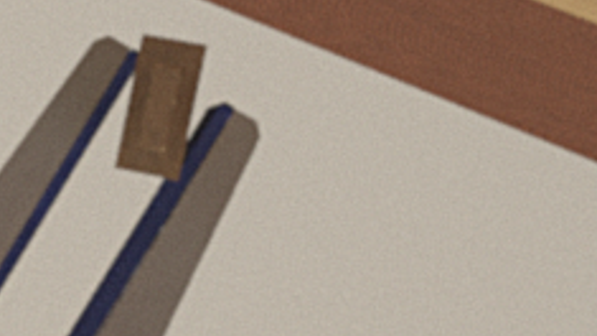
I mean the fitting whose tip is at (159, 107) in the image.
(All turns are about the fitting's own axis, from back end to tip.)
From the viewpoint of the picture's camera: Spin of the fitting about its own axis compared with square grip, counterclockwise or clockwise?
counterclockwise
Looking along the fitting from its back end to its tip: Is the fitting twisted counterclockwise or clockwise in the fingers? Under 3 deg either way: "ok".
clockwise
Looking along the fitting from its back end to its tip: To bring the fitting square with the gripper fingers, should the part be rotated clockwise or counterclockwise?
counterclockwise
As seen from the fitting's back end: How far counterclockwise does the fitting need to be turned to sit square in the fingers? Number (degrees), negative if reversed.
+20
